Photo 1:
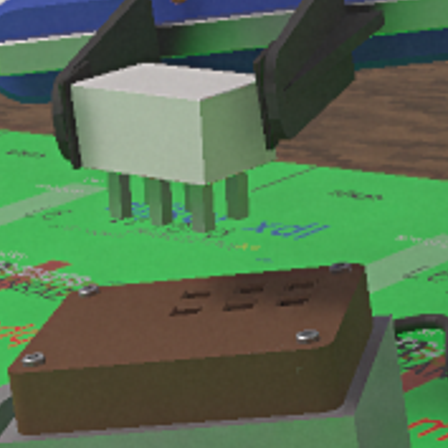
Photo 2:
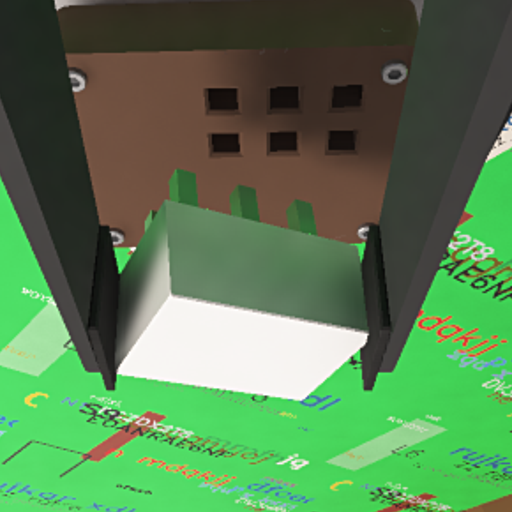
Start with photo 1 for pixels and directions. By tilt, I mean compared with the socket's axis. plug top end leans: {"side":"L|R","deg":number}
{"side":"R","deg":5}

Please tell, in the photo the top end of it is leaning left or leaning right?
right

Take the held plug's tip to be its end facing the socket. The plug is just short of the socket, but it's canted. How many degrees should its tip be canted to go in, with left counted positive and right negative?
-5°

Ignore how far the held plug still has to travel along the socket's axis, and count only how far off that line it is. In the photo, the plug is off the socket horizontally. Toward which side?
The left side
